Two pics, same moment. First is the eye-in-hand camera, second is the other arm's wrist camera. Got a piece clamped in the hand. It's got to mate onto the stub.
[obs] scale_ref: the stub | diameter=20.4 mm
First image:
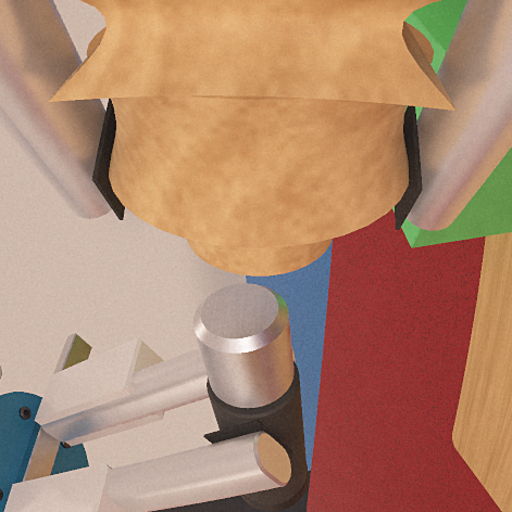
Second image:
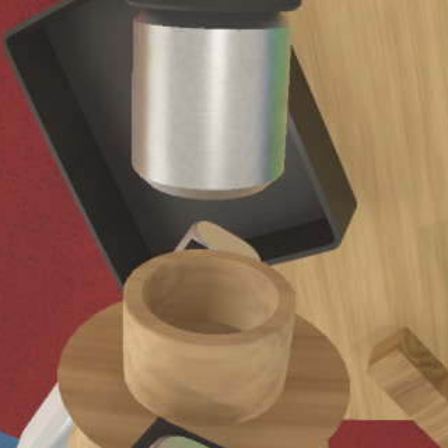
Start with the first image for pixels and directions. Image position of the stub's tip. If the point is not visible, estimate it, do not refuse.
(239, 309)
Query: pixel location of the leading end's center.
(259, 225)
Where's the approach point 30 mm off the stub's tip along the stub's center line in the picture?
(216, 186)
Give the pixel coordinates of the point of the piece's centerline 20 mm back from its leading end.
(259, 128)
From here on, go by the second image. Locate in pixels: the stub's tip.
(208, 178)
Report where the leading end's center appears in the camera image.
(210, 292)
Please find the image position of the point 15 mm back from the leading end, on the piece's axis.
(205, 365)
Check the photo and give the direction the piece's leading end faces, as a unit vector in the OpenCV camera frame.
[0.08, -0.93, -0.35]
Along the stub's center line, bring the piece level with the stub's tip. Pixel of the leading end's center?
(213, 164)
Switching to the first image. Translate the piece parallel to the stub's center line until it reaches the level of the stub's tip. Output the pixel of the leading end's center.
(270, 307)
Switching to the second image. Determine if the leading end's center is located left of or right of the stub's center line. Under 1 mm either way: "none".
none
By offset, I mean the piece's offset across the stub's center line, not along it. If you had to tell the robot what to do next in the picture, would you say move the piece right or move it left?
I'd say move it left.
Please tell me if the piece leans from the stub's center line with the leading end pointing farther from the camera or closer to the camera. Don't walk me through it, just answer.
Closer
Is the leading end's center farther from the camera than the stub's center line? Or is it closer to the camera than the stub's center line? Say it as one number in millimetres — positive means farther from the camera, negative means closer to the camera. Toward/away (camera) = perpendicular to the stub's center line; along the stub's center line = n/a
6
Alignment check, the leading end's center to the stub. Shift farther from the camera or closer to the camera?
Closer
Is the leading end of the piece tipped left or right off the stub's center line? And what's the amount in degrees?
2° right
